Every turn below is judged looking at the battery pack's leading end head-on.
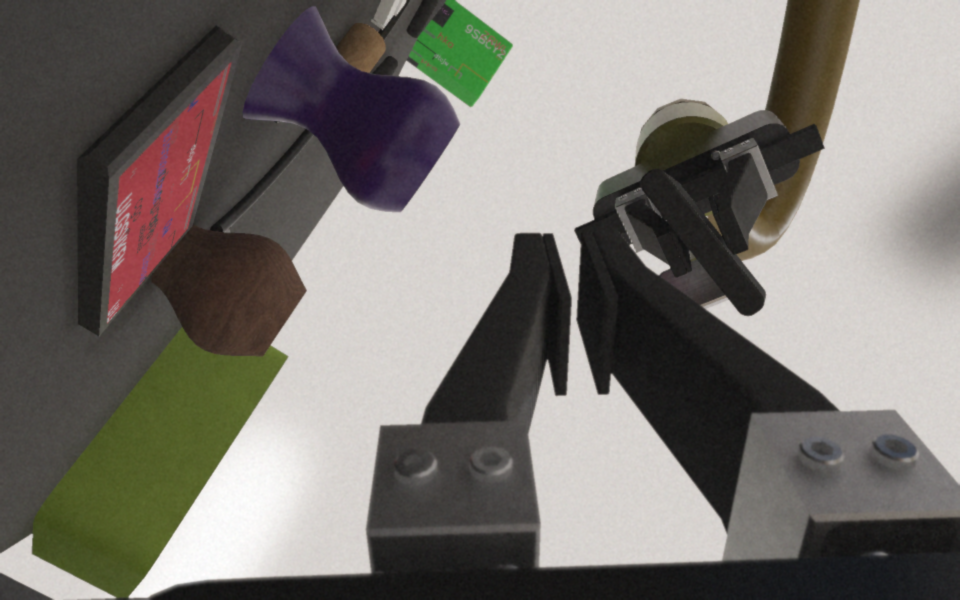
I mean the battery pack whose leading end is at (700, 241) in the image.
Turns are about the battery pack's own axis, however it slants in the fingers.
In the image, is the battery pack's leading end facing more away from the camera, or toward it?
Toward
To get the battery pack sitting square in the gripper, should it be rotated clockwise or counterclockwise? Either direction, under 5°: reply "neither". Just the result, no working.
Clockwise
